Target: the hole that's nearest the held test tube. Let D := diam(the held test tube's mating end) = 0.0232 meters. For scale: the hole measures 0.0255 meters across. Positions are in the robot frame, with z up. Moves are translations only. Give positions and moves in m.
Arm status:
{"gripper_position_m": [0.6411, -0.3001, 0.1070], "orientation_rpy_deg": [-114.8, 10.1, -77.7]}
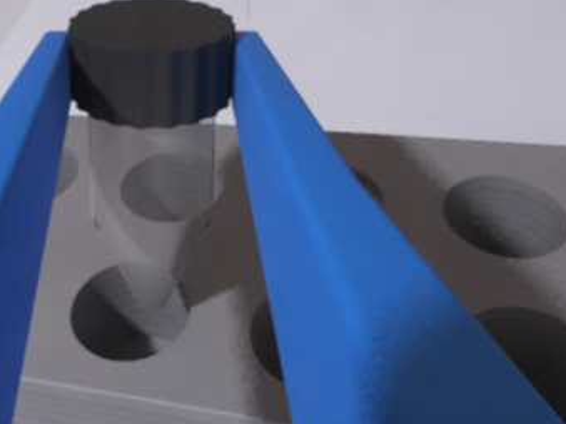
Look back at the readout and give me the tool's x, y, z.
[0.6411, -0.3001, 0.1070]
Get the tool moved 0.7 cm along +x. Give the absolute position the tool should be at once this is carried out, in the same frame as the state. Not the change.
[0.6481, -0.3001, 0.1070]
